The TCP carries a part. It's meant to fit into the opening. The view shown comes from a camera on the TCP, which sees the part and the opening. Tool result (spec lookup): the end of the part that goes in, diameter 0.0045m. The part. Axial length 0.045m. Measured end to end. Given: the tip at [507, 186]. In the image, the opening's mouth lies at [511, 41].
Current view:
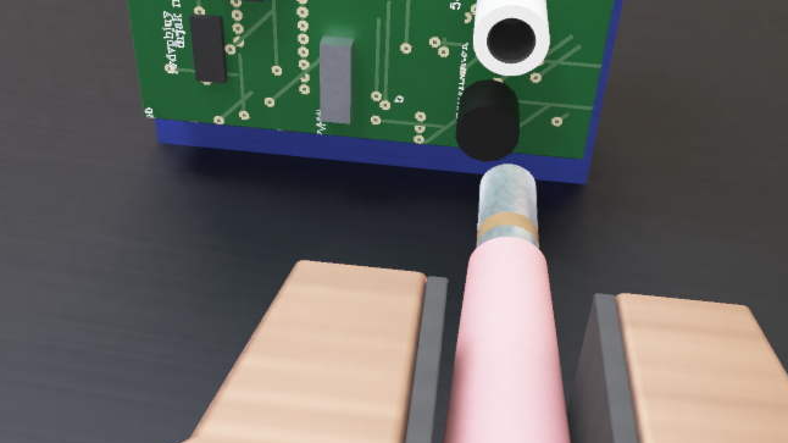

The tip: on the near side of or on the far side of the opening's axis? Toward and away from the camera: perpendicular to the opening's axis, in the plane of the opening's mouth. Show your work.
Tip at [507, 186], opening at [511, 41]
Gap along the axis ≈ 25.8 mm
Pushed straight in, it lands at [508, 53]
Its miss has a component of 12.2 px to the far side
Scale that way ≈ 8.73 px/mm
Offset = 12.2 / 8.73 = 1.4 mm
=> far side

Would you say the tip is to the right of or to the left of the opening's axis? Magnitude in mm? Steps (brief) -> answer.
Tip at [507, 186], opening at [511, 41]
Gap along the axis ≈ 25.8 mm
Pushed straight in, it lands at [508, 53]
Its miss has a component of 2.7 px left
Scale that way ≈ 9.45 px/mm
Offset = 2.7 / 9.45 = 0.3 mm
=> left, 0.3 mm

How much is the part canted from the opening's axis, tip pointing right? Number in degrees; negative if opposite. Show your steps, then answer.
Tip at [507, 186]
20 mm back along its center line: [506, 370]
If it were straight, that would be at [506, 370]
The difference has a component of 0.0 px left
At about 16.74 px/mm, that's 0.0 / 16.74 = 0.0 mm
Its back end leans asin(0.0 / 20) = 0° that way
=> 0

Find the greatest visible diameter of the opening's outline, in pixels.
44 px

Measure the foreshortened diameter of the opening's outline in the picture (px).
41 px

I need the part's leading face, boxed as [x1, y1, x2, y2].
[480, 162, 535, 209]

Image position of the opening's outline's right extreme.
[533, 40]

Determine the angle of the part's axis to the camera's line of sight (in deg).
33 deg

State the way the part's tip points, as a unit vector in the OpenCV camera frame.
[0.09, -0.55, 0.83]

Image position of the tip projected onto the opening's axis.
[511, 171]

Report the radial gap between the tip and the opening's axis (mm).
1.4 mm
